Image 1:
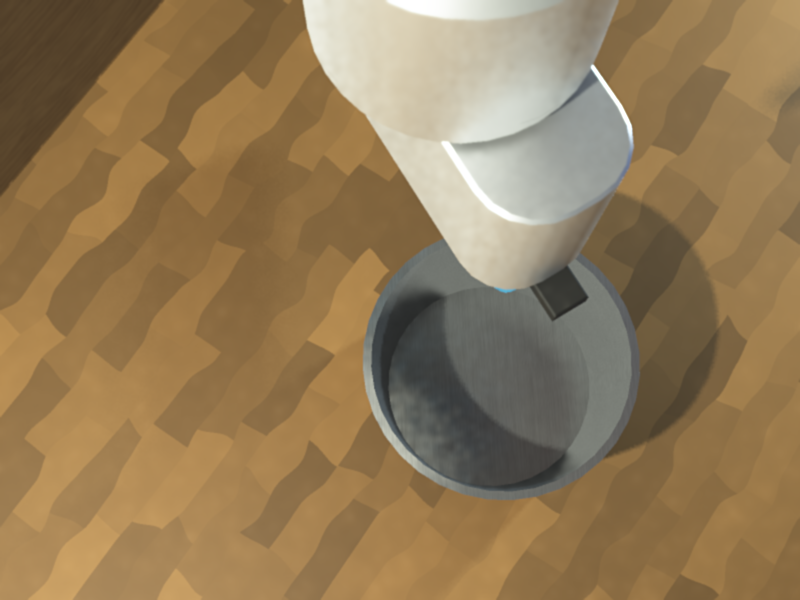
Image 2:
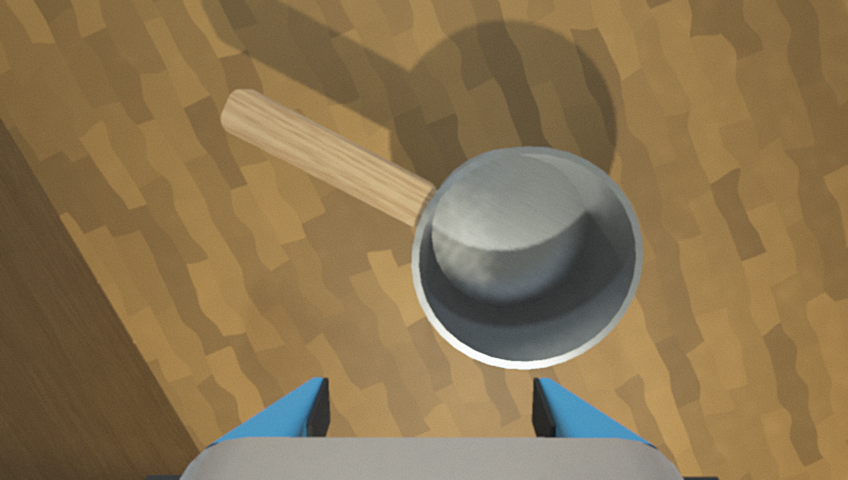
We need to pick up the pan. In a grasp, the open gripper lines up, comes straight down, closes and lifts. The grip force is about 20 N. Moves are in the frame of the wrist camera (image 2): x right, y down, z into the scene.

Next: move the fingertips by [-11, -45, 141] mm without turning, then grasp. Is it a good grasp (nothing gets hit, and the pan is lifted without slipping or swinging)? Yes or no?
Yes

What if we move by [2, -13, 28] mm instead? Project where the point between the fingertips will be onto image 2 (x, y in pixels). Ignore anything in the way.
[434, 341]

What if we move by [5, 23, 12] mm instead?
[446, 459]

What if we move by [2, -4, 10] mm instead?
[437, 378]

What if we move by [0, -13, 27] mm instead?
[429, 340]
